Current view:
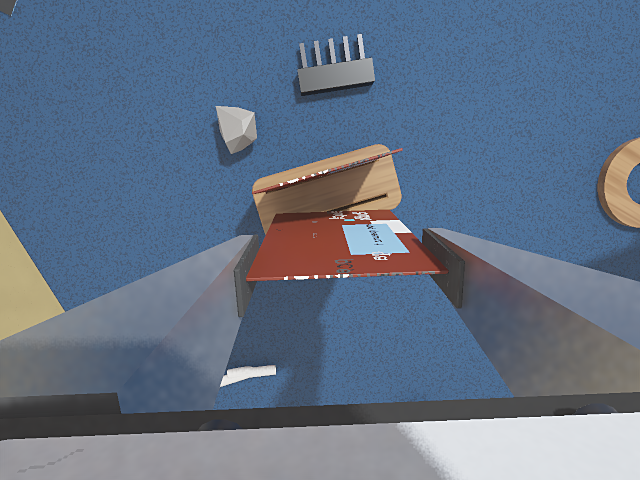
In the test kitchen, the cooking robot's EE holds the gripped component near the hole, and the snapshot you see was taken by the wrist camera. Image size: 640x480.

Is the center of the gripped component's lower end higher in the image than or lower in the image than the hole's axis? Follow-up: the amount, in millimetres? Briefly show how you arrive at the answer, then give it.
Tip at [332, 212], hole at [332, 211]
Gap along the axis ≈ 1.8 mm
Pushed straight in, it lands at [332, 212]
Its miss has a component of 0.5 px down in the image
Scale that way ≈ 2.08 px/mm
Offset = 0.5 / 2.08 = 0.2 mm
Final answer: Lower, 0.2 mm
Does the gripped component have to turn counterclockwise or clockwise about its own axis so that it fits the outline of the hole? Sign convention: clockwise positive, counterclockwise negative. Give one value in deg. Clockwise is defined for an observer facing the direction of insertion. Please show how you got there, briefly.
Across its tip, its midline runs from [278, 214] to [386, 210]
Matched to the hole, that would run from [281, 226] to [384, 197]
So it's rolled about 14° clockwise
Final answer: -14
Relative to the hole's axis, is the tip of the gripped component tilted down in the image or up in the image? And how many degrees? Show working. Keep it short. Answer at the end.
Tip at [332, 212]
50 mm back along its center line: [339, 240]
If it were straight, that would be at [341, 222]
The difference has a component of 17.8 px down in the image
At about 2.82 px/mm, that's 17.8 / 2.82 = 6.3 mm
Its rear end leans asin(6.3 / 50) = 7° that way, so its tip points up in the image
Final answer: Up, 7°
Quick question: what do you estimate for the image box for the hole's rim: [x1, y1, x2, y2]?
[278, 194, 385, 228]
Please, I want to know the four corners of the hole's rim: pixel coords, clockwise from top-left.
[278, 225], [384, 194], [385, 197], [279, 228]
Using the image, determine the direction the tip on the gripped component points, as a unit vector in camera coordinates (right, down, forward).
[-0.02, -0.27, 0.96]
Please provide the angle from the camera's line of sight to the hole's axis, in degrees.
5°
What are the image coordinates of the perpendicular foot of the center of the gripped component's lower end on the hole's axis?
[332, 211]
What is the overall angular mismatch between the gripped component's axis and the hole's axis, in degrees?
7°
